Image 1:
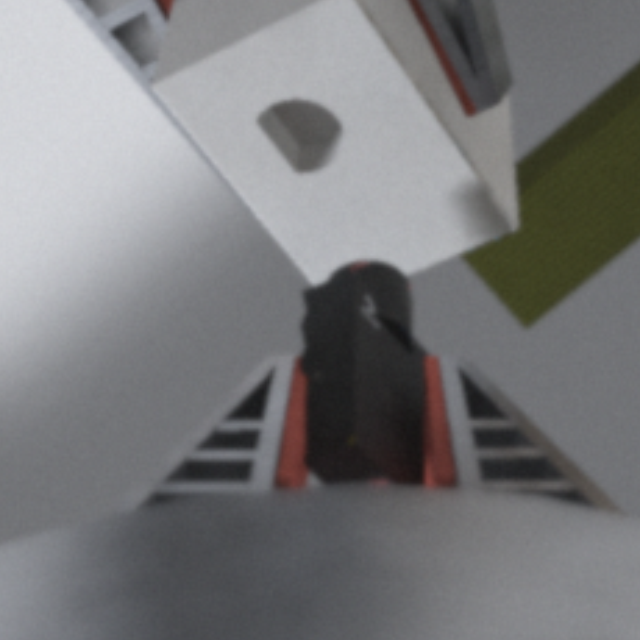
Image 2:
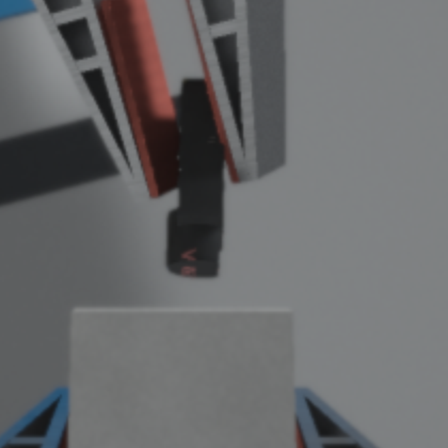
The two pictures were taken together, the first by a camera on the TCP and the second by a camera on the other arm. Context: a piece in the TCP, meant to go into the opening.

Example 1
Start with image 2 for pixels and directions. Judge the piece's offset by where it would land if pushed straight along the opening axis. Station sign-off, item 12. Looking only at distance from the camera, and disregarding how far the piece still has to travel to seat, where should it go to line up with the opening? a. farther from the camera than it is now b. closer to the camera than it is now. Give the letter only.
b
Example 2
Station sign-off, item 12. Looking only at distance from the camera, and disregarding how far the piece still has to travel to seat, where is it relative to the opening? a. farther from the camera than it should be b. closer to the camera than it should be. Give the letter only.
a
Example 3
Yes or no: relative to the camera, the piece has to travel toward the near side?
Yes
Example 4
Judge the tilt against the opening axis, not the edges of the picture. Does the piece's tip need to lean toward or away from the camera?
It needs to lean away from the camera.
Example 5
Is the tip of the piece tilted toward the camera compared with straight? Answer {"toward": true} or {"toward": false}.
{"toward": true}
